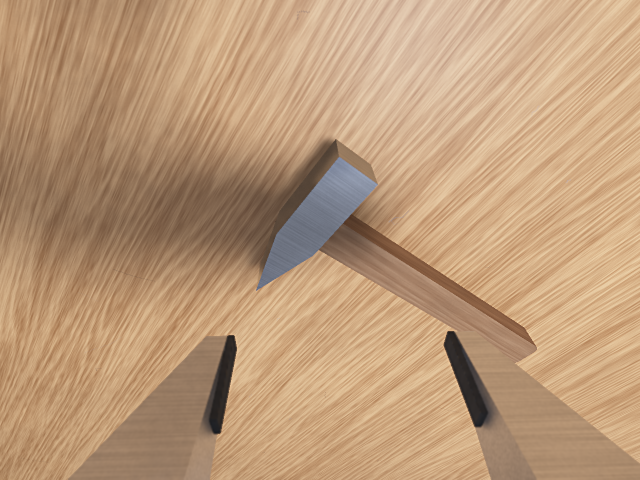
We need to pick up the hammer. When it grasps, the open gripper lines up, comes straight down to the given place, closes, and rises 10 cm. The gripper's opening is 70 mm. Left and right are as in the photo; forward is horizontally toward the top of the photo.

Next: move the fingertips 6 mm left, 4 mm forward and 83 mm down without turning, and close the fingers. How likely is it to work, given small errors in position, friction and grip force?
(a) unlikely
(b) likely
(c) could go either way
b
